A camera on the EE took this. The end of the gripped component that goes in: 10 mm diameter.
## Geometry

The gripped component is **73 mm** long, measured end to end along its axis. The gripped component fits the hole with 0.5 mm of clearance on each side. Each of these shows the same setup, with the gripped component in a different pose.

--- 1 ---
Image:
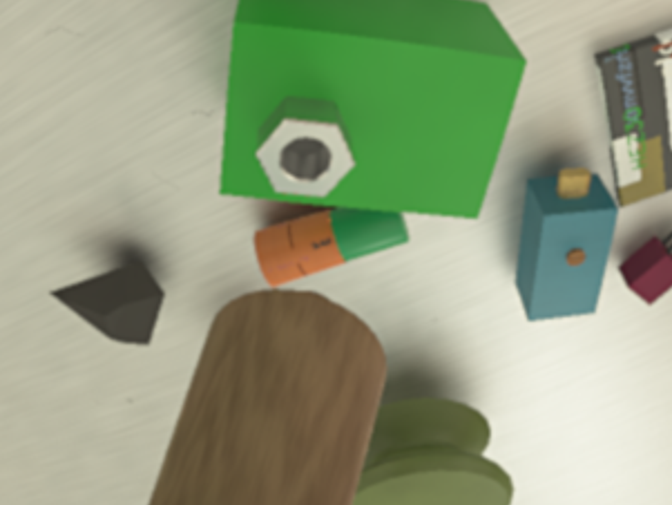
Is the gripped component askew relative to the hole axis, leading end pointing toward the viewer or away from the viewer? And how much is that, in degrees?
3° away
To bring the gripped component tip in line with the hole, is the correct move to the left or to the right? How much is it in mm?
0 mm

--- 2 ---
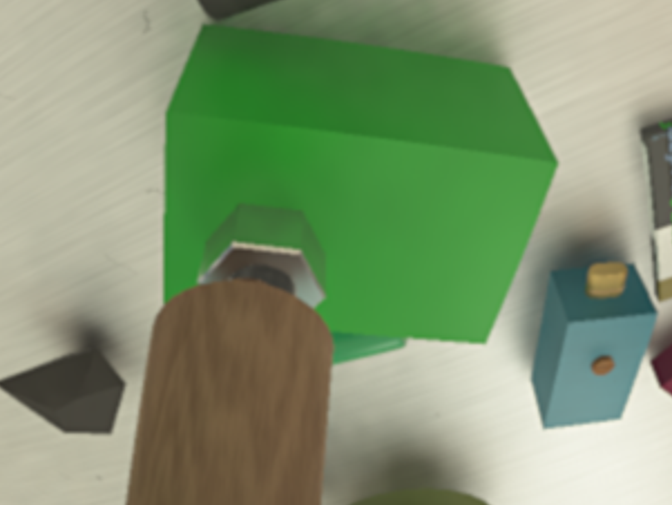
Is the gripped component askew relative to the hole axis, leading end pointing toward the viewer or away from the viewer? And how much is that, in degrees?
0°
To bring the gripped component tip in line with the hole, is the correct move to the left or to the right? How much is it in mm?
2 mm right

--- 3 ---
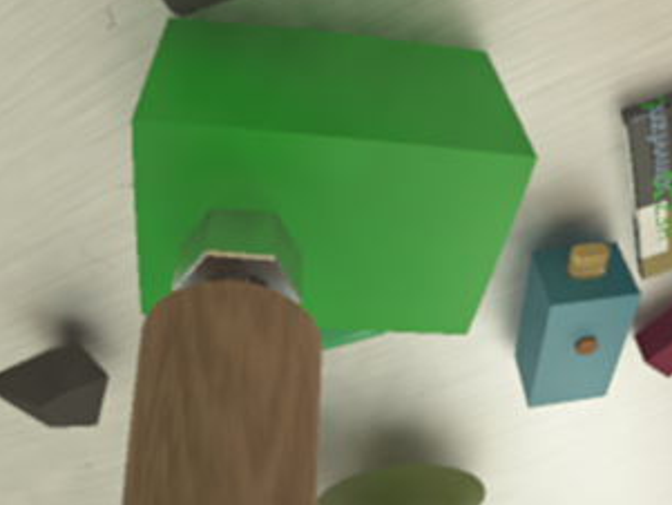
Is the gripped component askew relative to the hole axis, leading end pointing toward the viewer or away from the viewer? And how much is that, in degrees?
3° away
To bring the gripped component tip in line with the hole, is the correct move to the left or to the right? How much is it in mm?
0 mm
